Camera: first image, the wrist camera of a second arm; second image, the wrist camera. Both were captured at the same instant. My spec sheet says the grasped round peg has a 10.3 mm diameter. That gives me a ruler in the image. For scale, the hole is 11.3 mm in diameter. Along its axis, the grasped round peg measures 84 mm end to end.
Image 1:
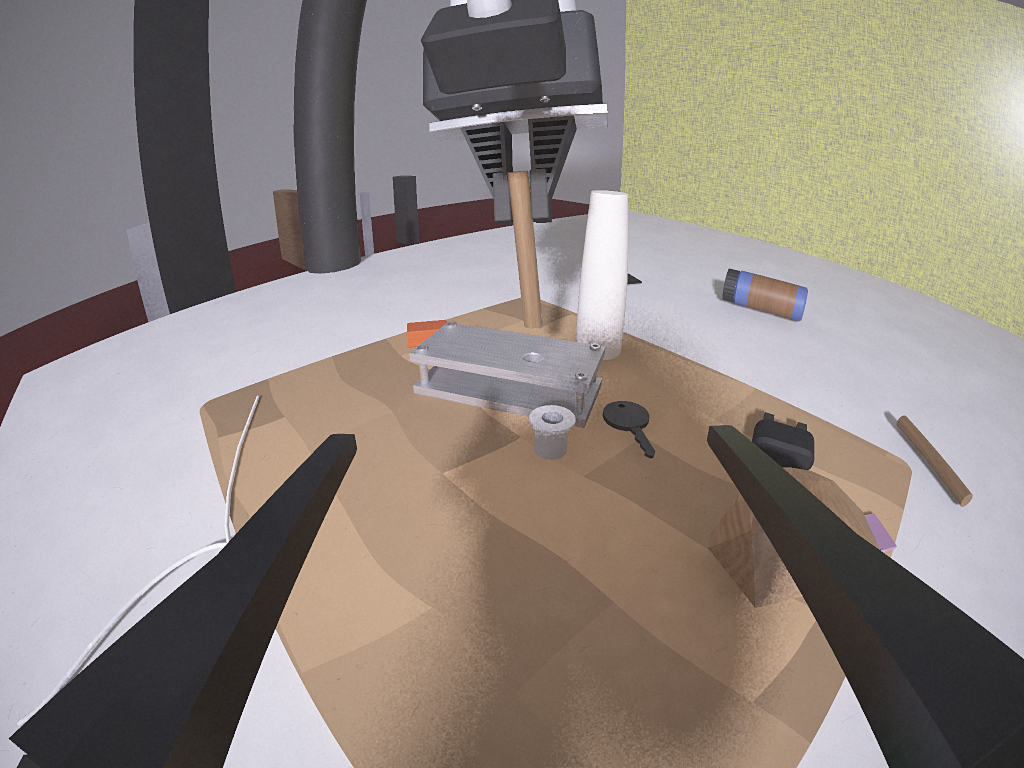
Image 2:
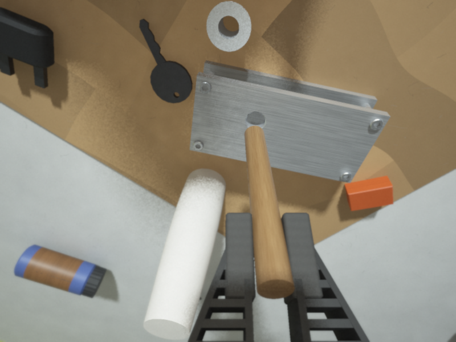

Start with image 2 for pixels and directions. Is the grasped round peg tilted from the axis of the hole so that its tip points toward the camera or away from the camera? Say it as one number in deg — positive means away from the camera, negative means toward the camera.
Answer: 0.4
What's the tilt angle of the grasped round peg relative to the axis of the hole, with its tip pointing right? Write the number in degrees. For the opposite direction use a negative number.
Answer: -6.2
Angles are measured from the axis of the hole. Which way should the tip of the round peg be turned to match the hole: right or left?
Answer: Right
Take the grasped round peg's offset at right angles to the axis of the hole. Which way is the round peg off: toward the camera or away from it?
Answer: Toward the camera, 4.0 mm.
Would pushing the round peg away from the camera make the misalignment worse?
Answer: No
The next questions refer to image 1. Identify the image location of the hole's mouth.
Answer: (533, 357)
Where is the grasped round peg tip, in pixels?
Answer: (533, 324)
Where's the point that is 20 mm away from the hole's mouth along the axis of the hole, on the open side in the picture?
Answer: (533, 325)
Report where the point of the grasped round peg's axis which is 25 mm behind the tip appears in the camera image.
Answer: (529, 281)
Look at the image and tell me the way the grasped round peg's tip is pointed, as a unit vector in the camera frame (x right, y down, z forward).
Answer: [0.11, 0.87, 0.49]
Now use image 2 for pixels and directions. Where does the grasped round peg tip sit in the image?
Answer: (254, 134)
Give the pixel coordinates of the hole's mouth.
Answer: (255, 121)
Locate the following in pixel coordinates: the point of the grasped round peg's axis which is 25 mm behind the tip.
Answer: (258, 162)
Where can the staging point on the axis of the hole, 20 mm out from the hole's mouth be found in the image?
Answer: (254, 138)
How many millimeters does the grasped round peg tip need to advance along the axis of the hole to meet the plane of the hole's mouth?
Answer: 22.3 mm
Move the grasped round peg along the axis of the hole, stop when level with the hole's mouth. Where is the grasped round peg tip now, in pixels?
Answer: (255, 115)
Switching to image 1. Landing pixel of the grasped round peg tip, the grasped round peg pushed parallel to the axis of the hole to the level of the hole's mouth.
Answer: (532, 360)
